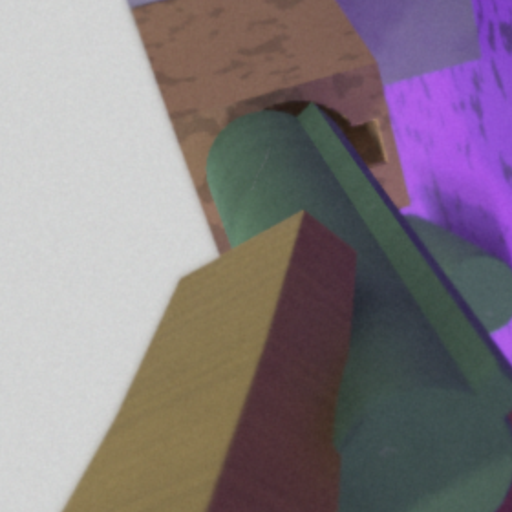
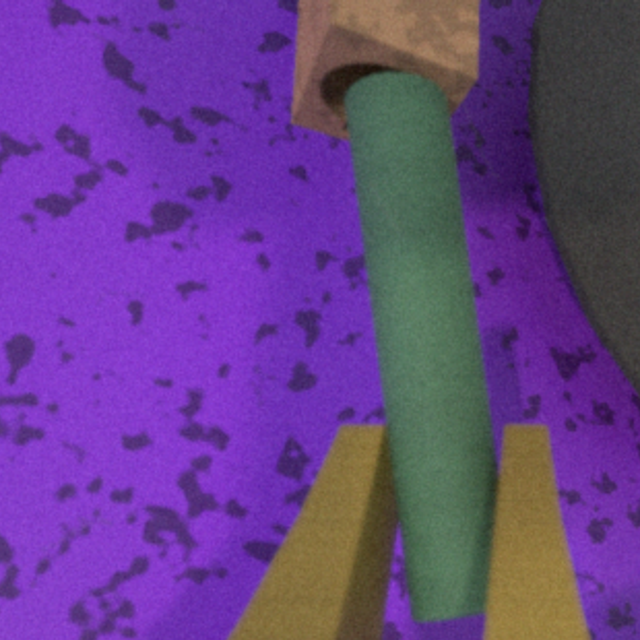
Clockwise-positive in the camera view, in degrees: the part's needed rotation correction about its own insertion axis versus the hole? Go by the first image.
31°

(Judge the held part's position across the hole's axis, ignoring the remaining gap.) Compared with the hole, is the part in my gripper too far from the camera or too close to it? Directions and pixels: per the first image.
It's too close to the camera.

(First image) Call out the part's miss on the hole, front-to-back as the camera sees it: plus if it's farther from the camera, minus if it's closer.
-1.4 mm

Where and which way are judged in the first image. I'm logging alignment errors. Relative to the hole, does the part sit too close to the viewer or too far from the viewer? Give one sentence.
It sits too close to the viewer.

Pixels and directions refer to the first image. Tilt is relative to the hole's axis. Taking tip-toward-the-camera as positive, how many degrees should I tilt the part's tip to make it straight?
9 degrees

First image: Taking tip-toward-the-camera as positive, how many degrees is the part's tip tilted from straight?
-9 degrees

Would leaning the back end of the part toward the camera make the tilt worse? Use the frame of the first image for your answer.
Yes

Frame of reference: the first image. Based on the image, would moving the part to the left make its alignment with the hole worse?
Yes

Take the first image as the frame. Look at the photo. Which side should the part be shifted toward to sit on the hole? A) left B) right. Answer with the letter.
B
